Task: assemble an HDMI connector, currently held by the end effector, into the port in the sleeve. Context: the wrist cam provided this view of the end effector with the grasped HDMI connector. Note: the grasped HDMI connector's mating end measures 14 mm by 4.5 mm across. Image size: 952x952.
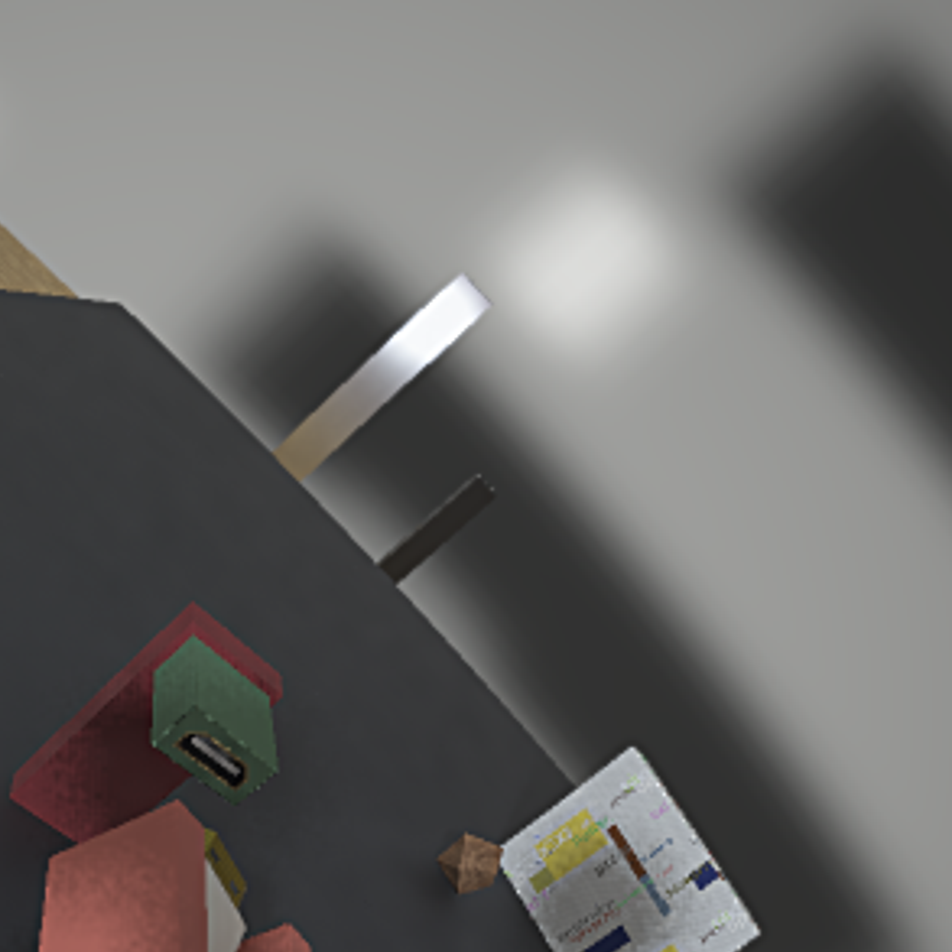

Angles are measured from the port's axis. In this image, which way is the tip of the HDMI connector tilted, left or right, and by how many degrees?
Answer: Right, 17.3 degrees
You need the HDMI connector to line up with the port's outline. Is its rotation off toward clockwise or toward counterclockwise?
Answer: It's off toward clockwise.
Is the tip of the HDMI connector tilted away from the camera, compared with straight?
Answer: Yes
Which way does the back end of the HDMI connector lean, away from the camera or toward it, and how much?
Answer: Toward the camera, 10.5 degrees.
